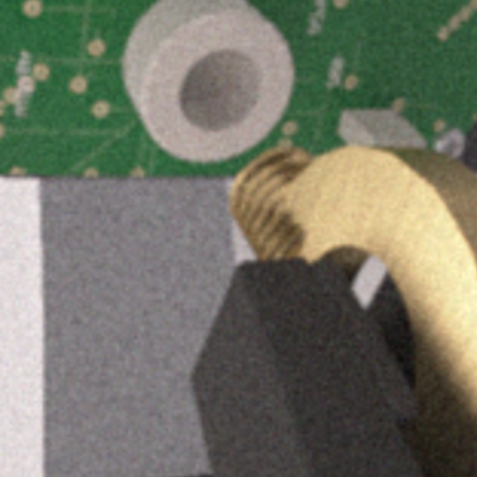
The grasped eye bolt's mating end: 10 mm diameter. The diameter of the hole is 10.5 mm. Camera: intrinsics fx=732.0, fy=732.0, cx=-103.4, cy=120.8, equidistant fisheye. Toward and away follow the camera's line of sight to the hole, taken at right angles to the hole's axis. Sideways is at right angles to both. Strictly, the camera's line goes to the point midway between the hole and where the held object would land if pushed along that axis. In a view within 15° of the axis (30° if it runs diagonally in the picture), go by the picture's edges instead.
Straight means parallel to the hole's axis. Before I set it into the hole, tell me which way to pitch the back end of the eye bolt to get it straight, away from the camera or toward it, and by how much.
Toward the camera by 4°
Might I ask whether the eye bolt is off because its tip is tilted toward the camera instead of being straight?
Yes
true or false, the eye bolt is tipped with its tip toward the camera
true
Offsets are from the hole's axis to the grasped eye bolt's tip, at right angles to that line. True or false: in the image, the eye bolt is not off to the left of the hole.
False
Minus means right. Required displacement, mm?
-1.5 mm
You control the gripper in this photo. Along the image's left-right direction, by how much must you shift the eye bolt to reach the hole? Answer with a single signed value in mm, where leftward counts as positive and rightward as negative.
-1.5 mm
